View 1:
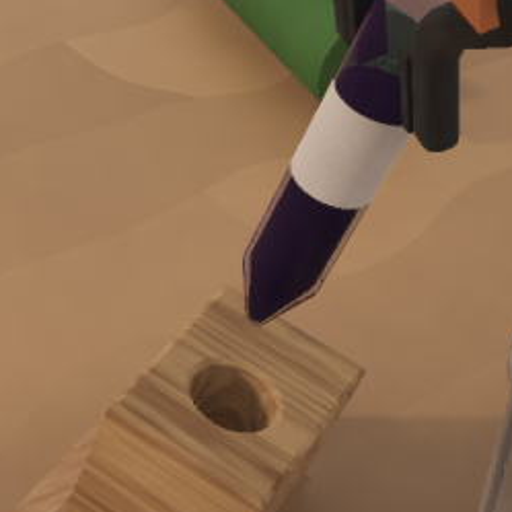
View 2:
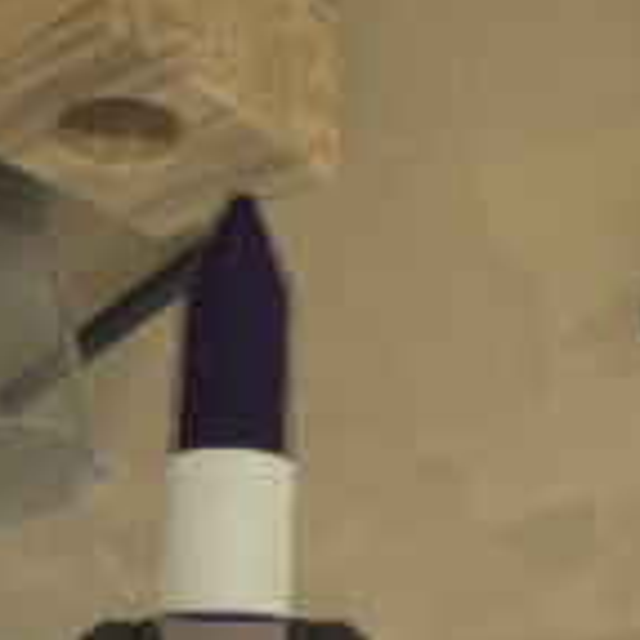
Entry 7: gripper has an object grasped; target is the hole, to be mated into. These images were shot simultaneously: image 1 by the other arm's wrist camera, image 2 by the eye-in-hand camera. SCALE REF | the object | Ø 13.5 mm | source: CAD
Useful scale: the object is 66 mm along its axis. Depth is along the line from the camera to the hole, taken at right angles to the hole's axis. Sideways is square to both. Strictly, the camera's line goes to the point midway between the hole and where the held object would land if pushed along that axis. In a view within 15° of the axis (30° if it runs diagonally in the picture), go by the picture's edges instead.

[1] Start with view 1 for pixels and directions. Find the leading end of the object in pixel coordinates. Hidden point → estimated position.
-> (255, 319)
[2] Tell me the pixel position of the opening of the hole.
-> (235, 394)
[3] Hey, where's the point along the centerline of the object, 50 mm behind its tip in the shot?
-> (380, 92)
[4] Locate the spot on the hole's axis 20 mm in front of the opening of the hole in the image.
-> (278, 310)
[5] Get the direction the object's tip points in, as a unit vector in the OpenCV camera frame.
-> [-0.19, 0.68, 0.71]
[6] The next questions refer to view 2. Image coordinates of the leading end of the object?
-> (242, 195)
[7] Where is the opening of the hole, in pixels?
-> (117, 137)
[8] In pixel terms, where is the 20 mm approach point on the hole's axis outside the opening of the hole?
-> (106, 300)
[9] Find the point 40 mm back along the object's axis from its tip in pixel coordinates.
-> (227, 529)
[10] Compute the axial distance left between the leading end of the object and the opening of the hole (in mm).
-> 2.4 mm
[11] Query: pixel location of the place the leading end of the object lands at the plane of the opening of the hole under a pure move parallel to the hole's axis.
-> (242, 177)
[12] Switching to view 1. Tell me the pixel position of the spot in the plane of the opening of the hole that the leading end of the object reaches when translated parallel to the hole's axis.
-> (250, 328)
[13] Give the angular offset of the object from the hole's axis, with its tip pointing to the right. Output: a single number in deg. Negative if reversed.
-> -2
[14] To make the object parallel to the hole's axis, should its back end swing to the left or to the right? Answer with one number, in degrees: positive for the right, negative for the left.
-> -2
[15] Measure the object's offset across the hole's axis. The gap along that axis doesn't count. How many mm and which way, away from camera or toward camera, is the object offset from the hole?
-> 16.4 mm away from the camera.
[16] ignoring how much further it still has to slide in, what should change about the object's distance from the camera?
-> make it closer
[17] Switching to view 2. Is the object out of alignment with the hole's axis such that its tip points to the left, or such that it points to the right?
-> right
